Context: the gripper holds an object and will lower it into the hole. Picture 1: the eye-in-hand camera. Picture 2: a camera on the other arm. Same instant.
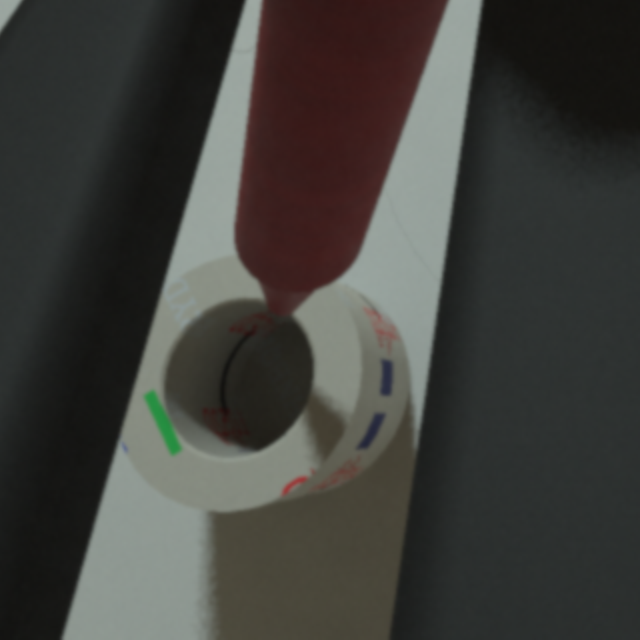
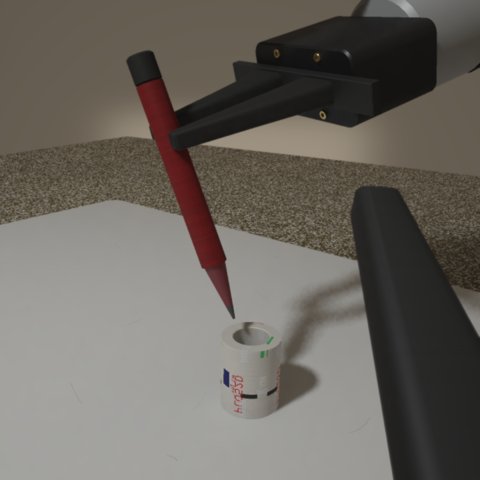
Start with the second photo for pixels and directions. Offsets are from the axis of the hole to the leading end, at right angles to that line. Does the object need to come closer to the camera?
Yes.
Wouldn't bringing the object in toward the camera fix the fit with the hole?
Yes
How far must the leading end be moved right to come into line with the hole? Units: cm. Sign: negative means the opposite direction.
0.9
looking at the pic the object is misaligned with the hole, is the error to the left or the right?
to the left
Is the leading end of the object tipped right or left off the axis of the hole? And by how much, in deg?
right, 20.2°
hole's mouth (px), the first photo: (238, 377)
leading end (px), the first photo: (279, 318)
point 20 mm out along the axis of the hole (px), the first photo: (189, 372)
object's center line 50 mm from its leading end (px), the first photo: (316, 162)
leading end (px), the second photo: (234, 318)
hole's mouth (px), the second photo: (251, 336)
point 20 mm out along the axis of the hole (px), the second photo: (252, 301)
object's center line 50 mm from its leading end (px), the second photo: (202, 230)
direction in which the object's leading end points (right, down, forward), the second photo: [0.32, 0.93, 0.19]
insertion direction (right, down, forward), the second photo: [-0.02, 0.95, 0.31]
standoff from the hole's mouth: 0.9 cm
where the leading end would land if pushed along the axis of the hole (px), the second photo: (233, 333)
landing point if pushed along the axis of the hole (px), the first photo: (296, 324)
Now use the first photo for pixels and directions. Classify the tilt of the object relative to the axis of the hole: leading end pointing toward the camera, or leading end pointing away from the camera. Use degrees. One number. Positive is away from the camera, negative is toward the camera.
14.1
